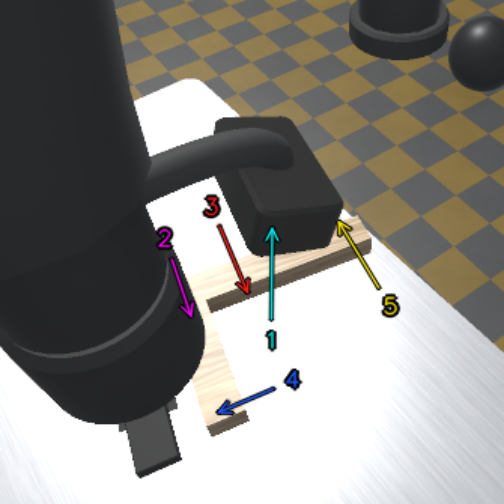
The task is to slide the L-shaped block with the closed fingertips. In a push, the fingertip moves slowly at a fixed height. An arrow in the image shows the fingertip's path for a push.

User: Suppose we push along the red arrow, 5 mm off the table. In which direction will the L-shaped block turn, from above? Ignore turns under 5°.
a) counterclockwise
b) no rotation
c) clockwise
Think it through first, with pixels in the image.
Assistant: The push goes from (219, 225) to (247, 292).
In the image, it goes mostly down.
The center of mass is at (250, 300).
The push's line passes through the center of mass.
Pushing down, through the center of mass, slides it with almost no turn.
Answer: b
